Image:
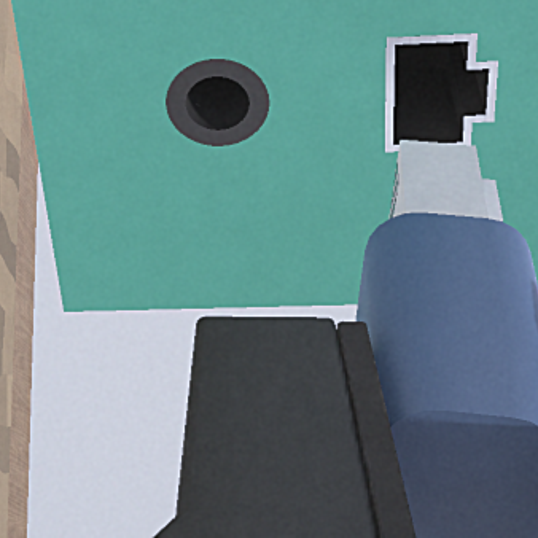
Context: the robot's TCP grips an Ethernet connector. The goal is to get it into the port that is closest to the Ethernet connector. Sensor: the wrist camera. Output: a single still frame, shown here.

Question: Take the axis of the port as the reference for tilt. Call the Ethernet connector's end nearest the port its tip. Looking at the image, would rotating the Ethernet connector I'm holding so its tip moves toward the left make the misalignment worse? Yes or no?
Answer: No
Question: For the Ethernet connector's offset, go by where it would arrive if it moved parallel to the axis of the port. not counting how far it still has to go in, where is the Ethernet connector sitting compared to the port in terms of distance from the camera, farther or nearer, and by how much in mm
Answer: nearer, 1 mm
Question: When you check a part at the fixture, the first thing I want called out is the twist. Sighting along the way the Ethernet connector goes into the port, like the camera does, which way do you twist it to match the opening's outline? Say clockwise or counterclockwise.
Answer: counterclockwise
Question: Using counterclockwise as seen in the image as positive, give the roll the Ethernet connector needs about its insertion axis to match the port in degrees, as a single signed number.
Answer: 6
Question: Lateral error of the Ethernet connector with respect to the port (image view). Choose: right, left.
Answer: Left
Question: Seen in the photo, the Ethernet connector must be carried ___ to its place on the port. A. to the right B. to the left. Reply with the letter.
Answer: A
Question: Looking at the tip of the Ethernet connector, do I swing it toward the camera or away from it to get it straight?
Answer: Toward
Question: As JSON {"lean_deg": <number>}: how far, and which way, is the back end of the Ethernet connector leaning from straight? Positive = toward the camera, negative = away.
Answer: {"lean_deg": 5}
